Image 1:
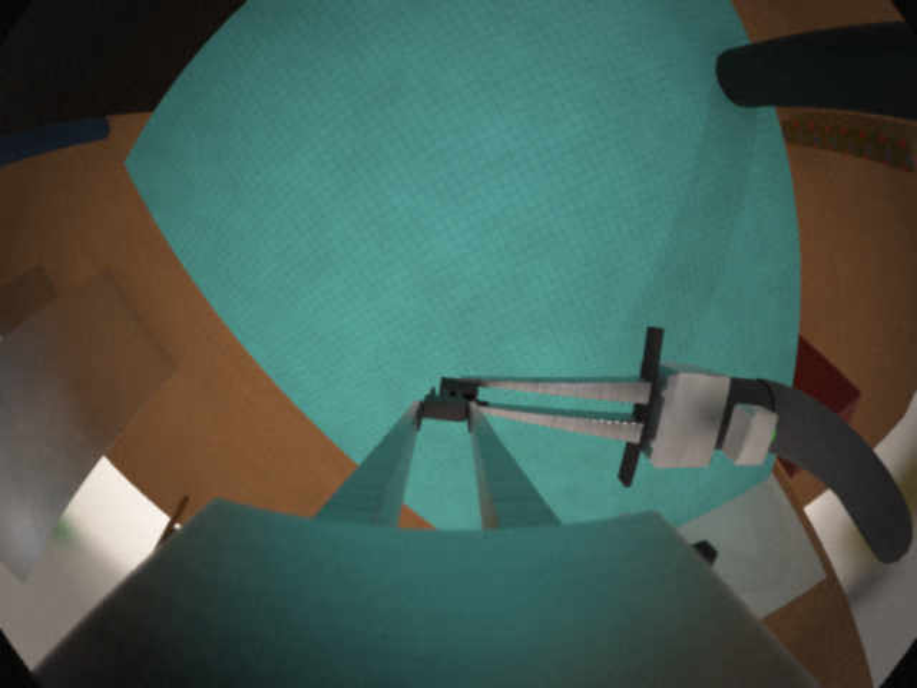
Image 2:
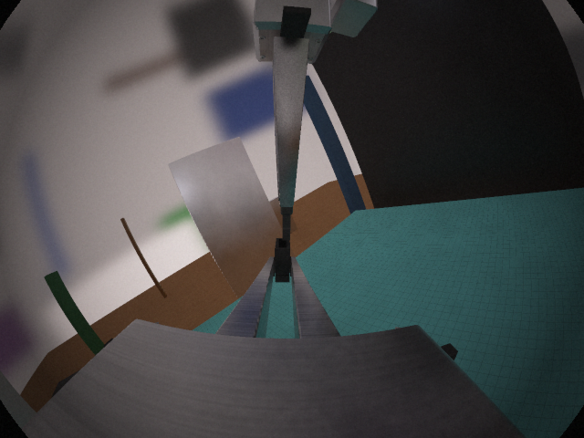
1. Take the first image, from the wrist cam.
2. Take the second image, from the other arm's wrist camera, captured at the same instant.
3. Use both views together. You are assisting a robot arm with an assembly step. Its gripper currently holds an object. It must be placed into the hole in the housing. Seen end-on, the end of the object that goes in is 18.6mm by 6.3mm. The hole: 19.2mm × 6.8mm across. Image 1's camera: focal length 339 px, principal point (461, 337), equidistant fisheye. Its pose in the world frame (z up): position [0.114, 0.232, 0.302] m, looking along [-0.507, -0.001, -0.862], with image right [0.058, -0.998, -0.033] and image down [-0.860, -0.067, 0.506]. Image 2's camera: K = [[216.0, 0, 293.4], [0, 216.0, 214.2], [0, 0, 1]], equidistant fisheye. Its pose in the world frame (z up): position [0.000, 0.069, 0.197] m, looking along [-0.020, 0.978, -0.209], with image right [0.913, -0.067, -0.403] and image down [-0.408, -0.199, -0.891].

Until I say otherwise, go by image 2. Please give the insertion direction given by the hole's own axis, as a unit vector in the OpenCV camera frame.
[-0.02, 0.97, 0.23]

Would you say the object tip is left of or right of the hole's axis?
Right

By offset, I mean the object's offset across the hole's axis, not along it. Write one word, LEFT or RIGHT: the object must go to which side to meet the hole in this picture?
LEFT

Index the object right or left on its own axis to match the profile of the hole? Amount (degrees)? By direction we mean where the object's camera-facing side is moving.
Right, 0.6 degrees

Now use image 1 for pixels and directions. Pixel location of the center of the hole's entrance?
(458, 397)

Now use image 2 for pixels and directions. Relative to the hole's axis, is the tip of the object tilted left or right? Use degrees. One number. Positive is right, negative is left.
0.0

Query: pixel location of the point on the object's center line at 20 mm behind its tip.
(286, 213)

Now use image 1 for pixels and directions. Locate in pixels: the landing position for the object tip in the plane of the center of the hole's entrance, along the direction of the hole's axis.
(445, 392)

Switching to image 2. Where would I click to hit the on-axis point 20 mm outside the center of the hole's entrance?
(282, 218)

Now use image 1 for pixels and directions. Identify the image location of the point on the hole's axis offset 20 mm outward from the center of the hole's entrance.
(459, 407)

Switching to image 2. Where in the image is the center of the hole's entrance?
(282, 243)

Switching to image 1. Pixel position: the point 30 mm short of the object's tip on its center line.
(444, 408)

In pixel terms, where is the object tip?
(445, 393)

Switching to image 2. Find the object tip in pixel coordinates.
(286, 236)

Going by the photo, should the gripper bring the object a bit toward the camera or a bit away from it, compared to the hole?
A bit toward the camera, 8.0 mm.

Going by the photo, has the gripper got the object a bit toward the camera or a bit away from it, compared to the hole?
A bit away from the camera, 8.0 mm.

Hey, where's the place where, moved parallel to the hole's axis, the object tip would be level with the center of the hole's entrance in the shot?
(286, 239)

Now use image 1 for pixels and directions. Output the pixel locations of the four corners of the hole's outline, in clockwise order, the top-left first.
(443, 391), (474, 393), (473, 404), (442, 401)

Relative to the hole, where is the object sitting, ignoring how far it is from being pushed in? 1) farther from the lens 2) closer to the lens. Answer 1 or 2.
2

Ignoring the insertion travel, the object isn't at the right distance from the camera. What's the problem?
It's too close to the camera.
